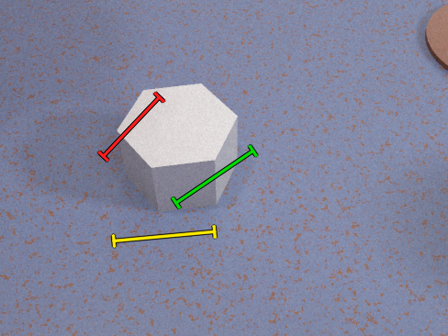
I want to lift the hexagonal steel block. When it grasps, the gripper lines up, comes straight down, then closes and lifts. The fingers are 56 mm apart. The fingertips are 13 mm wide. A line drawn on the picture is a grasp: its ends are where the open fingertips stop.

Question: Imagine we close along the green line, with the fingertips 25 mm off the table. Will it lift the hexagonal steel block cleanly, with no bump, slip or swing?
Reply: No.
